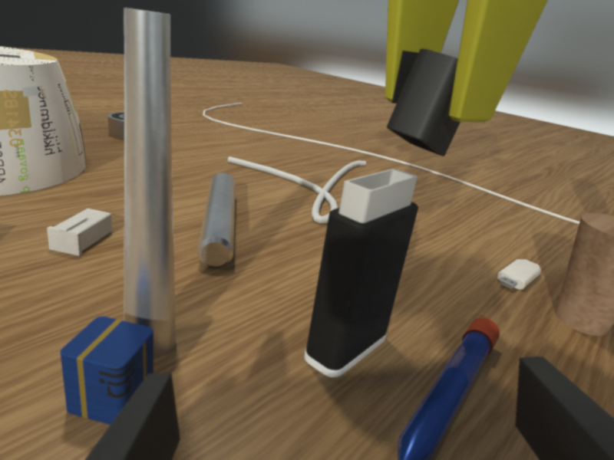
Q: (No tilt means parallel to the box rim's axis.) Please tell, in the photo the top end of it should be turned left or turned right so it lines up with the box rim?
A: left
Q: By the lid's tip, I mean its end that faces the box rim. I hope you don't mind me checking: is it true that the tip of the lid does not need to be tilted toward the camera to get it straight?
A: Yes
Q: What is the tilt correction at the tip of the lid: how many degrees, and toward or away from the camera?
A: 14° away from the camera
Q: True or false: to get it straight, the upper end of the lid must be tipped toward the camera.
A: True
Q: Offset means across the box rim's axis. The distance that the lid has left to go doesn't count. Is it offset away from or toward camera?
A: Away
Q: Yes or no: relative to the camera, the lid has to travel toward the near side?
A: Yes
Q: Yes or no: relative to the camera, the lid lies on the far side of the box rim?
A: Yes
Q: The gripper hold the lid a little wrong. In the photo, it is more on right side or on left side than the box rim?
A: Right side
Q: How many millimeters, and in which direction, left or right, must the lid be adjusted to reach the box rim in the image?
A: 8.6 mm, left
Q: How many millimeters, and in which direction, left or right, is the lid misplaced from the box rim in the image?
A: 8.6 mm, right
